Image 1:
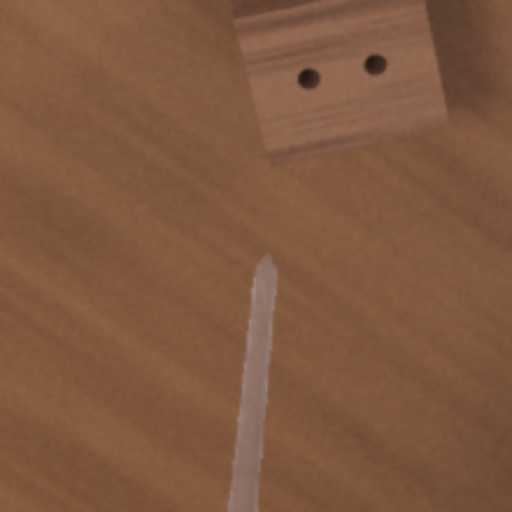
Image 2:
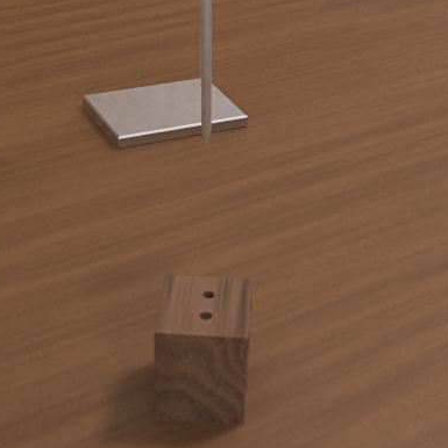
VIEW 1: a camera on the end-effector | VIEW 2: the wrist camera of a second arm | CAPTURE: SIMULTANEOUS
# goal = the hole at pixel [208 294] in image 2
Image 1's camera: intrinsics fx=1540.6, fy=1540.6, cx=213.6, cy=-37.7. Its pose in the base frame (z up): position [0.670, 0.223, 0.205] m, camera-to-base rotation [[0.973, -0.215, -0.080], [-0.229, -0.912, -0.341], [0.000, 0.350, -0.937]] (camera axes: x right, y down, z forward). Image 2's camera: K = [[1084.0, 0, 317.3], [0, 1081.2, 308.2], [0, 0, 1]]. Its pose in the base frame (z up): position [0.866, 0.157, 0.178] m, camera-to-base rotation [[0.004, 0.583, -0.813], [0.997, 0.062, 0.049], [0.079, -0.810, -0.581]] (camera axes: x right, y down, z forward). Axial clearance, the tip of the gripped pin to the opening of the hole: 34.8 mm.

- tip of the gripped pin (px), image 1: (267,253)
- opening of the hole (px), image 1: (309,79)
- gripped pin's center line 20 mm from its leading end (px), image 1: (255,381)
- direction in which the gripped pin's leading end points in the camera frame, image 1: [0.09, -0.39, 0.92]
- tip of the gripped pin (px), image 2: (206,144)
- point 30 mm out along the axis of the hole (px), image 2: (211,179)
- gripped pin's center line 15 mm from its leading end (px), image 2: (206,76)
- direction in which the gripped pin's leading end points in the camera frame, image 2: [-0.05, 0.86, 0.50]
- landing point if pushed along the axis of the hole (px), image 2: (203,277)
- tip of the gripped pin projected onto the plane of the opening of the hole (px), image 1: (258,103)
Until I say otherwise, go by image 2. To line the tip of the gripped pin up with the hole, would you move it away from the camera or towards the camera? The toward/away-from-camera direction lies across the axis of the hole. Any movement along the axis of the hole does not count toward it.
towards
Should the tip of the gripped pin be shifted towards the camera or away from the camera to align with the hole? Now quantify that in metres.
0.0068 m towards
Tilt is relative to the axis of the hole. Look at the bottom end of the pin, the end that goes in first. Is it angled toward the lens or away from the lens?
toward
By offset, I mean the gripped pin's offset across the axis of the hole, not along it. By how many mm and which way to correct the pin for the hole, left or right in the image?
1.3 mm right
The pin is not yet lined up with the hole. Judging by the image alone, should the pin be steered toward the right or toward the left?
Toward the right
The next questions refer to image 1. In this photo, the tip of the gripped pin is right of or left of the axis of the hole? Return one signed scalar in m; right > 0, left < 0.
-0.0064
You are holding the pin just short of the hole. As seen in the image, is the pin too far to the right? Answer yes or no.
No
